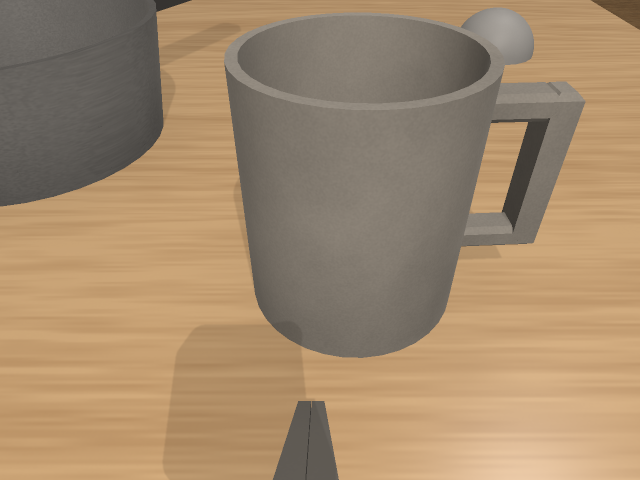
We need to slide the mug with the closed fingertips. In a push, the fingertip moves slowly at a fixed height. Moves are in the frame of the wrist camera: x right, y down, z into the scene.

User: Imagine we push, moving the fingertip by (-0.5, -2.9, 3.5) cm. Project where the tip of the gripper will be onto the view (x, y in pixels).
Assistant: (298, 296)

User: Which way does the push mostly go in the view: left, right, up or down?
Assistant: up

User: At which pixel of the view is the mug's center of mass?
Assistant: (372, 199)

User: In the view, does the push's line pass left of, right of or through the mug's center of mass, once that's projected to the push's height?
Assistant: Left of it

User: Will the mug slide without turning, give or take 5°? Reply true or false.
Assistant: false

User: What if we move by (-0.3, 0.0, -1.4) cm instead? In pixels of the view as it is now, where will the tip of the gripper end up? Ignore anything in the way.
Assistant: (299, 437)

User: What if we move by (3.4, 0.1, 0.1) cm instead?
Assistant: (434, 419)

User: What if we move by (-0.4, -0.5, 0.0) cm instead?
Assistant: (298, 399)
